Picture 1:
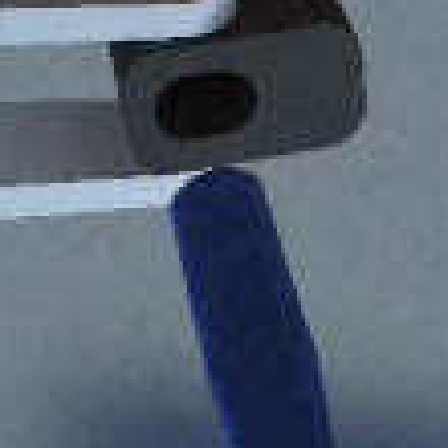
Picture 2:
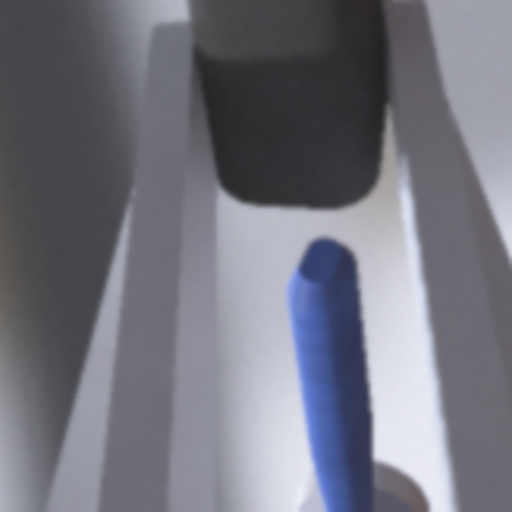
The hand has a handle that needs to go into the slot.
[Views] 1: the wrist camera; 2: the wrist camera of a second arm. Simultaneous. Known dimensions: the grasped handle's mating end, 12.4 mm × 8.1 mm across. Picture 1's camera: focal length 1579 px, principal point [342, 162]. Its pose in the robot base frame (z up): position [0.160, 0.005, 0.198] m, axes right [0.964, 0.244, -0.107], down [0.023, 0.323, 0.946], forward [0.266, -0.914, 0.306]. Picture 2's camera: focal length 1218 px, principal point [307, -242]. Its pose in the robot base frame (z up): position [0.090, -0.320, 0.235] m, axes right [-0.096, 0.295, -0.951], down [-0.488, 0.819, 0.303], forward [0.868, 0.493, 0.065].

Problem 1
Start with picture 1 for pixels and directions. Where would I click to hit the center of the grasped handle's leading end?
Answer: [212, 185]
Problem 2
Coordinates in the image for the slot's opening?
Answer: [205, 105]
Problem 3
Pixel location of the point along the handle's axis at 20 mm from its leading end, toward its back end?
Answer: [236, 274]
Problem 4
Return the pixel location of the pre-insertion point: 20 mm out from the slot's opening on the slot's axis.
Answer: [228, 181]
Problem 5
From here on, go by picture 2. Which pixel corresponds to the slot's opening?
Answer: [307, 135]
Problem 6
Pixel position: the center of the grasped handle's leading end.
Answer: [320, 259]
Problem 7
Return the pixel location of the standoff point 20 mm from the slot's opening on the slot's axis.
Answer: [319, 241]
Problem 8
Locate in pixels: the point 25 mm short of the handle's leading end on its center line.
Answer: [334, 374]
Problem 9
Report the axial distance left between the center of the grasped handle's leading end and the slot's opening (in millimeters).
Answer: 21
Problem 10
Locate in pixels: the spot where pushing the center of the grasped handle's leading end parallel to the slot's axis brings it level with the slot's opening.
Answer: [307, 149]
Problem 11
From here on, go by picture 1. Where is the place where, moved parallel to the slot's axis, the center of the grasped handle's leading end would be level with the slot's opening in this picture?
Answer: [190, 106]
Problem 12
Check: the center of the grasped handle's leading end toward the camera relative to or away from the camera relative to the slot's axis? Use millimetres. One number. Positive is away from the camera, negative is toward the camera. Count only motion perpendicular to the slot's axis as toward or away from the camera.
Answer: -1
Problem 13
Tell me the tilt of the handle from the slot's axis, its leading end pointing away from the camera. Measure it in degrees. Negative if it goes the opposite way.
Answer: 0
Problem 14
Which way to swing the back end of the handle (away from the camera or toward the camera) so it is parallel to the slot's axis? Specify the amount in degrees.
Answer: 0°
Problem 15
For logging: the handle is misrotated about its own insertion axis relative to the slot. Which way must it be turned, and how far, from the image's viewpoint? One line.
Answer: clockwise 14 degrees
